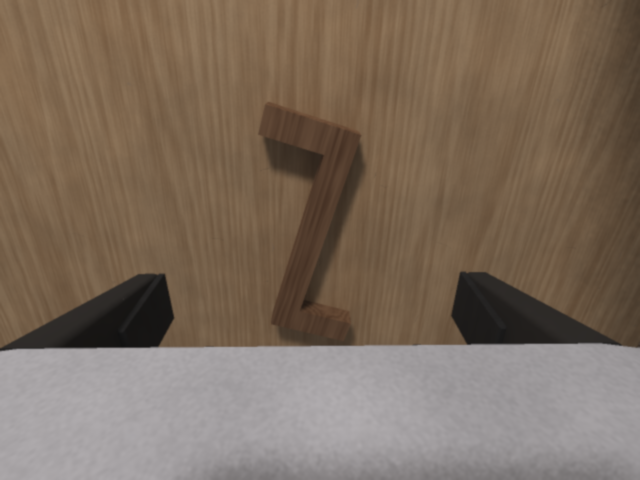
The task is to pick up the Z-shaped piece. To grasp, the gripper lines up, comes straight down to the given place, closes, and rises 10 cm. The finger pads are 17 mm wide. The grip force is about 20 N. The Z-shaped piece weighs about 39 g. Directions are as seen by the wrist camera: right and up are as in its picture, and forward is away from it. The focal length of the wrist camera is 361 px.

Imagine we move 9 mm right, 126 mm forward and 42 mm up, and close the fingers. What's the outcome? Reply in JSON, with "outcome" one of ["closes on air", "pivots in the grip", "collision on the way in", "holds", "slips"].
{"outcome": "holds"}

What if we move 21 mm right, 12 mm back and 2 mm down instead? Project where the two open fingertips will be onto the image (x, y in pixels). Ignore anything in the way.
(226, 309) and (541, 306)

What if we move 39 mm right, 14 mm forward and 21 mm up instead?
(298, 229) and (551, 228)

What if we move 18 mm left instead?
(113, 295) and (398, 293)

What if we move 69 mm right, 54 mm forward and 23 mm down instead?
(366, 327) and (558, 326)

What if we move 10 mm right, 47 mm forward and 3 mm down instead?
(236, 286) and (438, 285)

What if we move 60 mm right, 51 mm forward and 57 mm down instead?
(348, 403) and (544, 401)

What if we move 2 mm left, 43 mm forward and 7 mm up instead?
(208, 264) and (414, 263)

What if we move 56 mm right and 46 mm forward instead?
(340, 279) and (542, 278)
